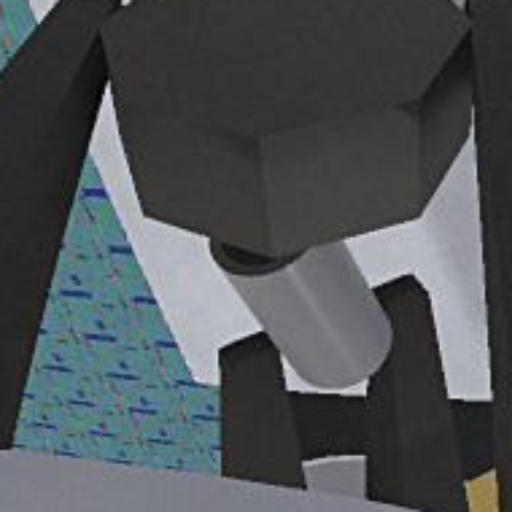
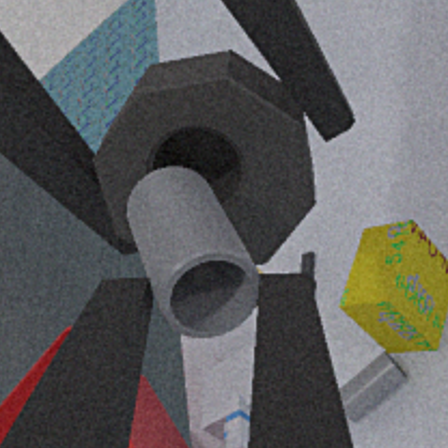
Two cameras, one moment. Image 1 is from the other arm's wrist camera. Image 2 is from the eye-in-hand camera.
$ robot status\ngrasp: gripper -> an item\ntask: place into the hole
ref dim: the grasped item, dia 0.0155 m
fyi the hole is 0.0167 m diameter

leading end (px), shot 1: (265, 225)
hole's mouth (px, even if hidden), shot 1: (289, 151)
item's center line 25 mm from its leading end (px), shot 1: (331, 330)
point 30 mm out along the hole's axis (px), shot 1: (307, 325)
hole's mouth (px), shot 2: (196, 173)
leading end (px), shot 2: (170, 207)
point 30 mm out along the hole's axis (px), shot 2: (178, 257)
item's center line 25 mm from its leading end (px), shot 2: (204, 281)
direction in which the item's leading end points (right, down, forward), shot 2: [-0.31, -0.51, 0.80]
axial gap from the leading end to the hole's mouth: 11.0 mm
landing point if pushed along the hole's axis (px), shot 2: (177, 179)
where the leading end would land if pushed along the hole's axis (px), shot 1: (256, 155)
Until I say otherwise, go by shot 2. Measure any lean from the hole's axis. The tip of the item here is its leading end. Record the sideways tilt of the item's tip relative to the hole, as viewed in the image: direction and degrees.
Left, 18°
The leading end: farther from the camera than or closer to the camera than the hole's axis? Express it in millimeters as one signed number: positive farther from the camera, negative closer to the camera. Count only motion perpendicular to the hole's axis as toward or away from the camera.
+2.2
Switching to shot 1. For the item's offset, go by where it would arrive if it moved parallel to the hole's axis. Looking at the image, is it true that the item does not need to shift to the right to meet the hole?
No
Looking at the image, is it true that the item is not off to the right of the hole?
Yes
